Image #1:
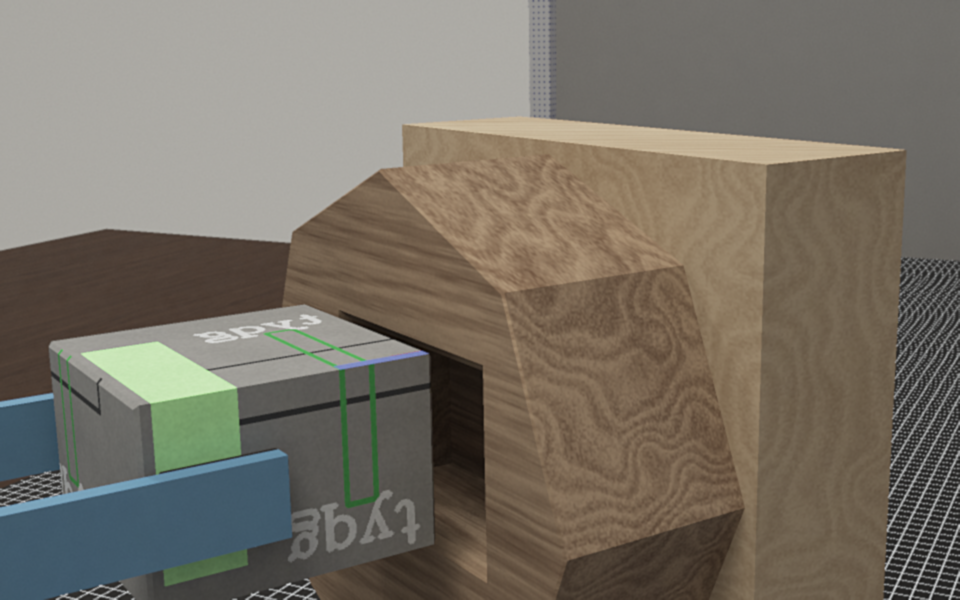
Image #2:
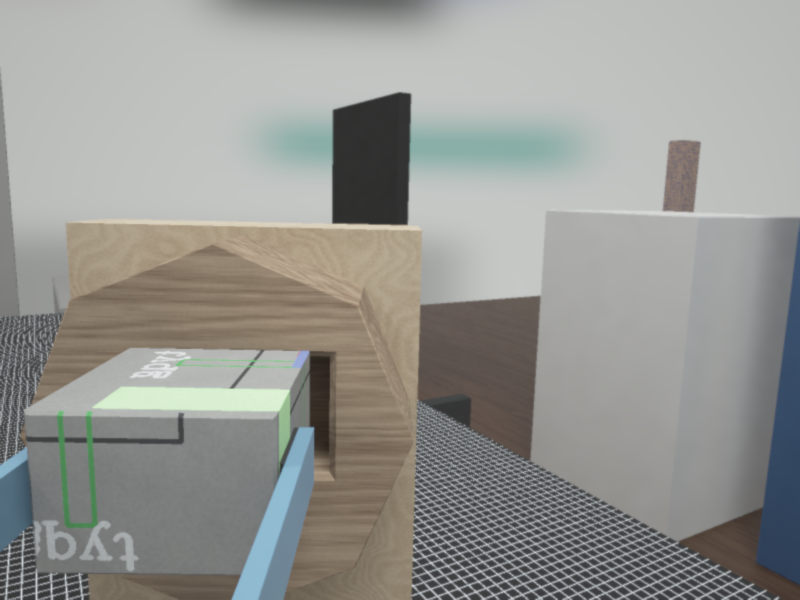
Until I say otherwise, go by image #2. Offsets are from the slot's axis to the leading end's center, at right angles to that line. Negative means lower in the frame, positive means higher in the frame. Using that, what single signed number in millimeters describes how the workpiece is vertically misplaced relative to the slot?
+4.1 mm
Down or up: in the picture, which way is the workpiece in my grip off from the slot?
up
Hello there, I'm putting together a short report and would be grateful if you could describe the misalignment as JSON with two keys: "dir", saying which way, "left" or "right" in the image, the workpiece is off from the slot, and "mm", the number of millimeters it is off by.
{"dir": "left", "mm": 4.2}
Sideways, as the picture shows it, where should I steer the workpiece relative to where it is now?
Further right
